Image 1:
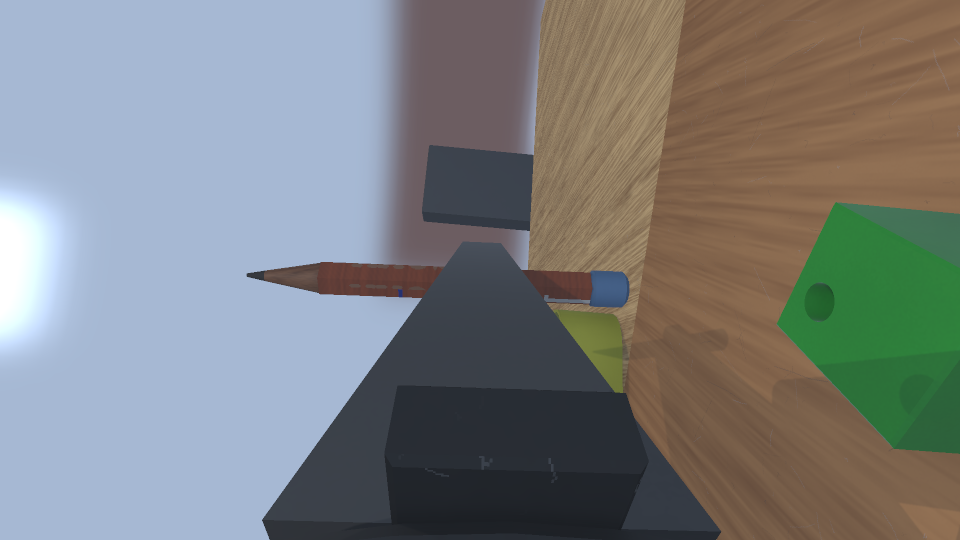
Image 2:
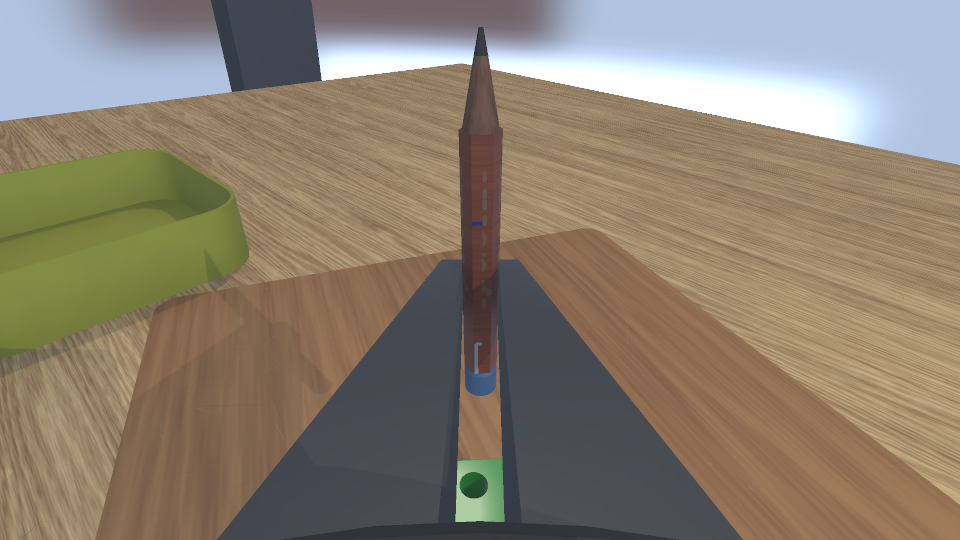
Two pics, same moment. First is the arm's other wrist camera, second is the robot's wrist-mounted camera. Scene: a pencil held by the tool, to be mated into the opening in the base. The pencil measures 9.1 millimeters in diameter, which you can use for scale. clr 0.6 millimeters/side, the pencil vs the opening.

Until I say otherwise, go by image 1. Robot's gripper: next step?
Tilt the pencil's back end 3° toward the top of the picture, pivoting on its leading end. Shift the pencil 1.1 mm toward the top of the picture and 1.9 mm to the far side. Then guide it straight in.
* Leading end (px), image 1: (624, 289)
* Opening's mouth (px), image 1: (818, 302)
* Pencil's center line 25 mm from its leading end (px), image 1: (526, 285)
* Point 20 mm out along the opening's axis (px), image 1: (744, 295)
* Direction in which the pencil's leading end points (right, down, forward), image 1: [1.00, 0.04, 0.03]
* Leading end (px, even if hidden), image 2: (480, 386)
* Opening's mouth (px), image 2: (473, 484)
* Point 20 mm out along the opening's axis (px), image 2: (476, 449)
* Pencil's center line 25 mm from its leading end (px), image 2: (480, 320)
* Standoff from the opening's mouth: 52.0 mm
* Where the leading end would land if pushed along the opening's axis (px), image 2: (474, 490)
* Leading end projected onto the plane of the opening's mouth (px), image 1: (824, 306)
